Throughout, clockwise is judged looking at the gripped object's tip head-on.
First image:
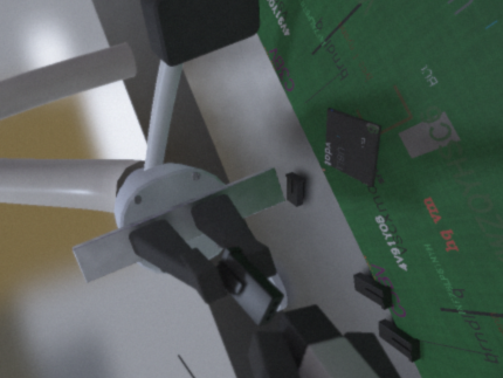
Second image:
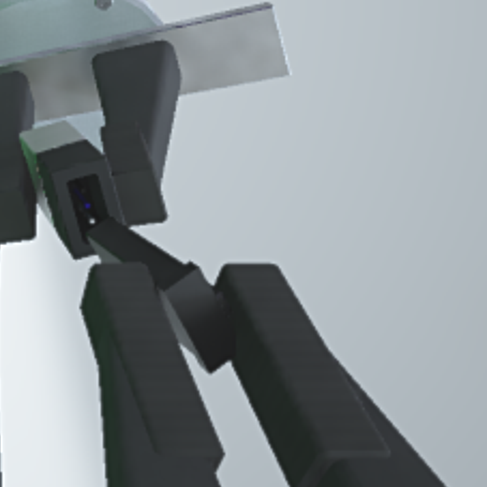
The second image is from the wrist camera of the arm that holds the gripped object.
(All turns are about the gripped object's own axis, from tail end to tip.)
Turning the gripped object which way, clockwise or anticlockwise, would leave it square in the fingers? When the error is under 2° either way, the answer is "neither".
Anticlockwise
